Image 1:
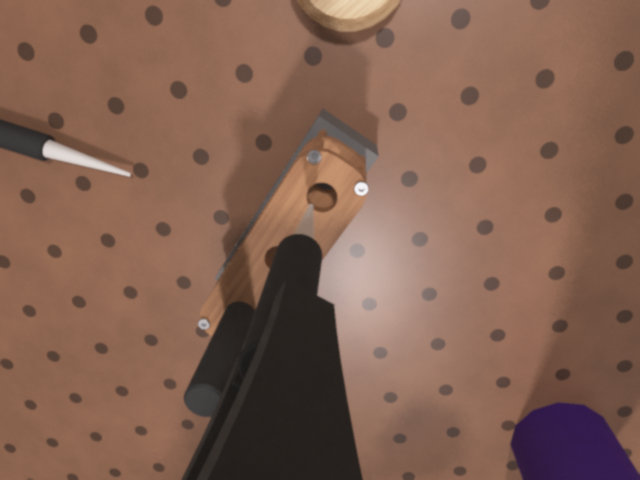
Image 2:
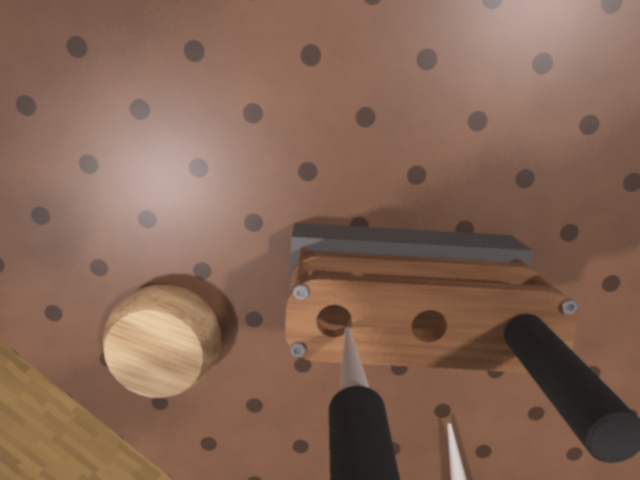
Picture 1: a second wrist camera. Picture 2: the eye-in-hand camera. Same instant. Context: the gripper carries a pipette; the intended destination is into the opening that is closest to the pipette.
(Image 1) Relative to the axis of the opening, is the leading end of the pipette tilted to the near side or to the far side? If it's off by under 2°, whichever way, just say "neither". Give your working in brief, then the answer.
If it were straight, the pipette would be seen about 20° from end-on
It's seen about 20° from end-on
Its tail end leans 20 - 20 = 0°
Final answer: neither
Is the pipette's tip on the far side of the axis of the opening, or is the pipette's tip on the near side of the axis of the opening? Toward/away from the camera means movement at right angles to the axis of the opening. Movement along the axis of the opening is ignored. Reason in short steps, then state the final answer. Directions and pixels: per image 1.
Image 1: leading end at [311, 206], opening at [321, 197]
Image 2: leading end at [347, 329], opening at [334, 321]
Let g be the gap along the axis, d the offset away from image 1's camera, and s the offset to the right in image 1
s ≈ -3.9 mm
In image 1 it looks 4.9 mm out along the axis: 0.32 g + 0.95 d + 0.03 s = 4.9
In image 2 it looks 3.6 mm out along the axis: 0.44 g - 0.19 d - 0.88 s = 3.6
Solving: g = 2.3 mm, d = 4.5 mm
Final answer: Far side
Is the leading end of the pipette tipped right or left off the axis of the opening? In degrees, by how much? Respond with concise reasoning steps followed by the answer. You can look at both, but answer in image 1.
Leading end at [311, 206]
50 mm back along its center line: [300, 251]
If it were straight, that would be at [298, 251]
The difference has a component of 1.8 px right
At about 2.75 px/mm, that's 1.8 / 2.75 = 0.7 mm
Its tail end leans asin(0.7 / 50) = 1° that way, so its leading end points left
Final answer: 1° left
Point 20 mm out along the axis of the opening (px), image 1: [318, 212]
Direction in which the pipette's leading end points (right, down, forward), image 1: [0.06, -0.40, 0.92]
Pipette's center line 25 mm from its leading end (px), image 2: [351, 361]
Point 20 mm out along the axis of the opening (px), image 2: [335, 345]
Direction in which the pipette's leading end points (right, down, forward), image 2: [0.00, -0.27, 0.96]
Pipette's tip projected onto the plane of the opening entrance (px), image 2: [347, 326]
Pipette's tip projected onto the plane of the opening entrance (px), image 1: [311, 204]
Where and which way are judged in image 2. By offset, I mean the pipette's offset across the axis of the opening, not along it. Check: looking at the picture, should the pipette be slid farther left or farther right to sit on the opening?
Farther left
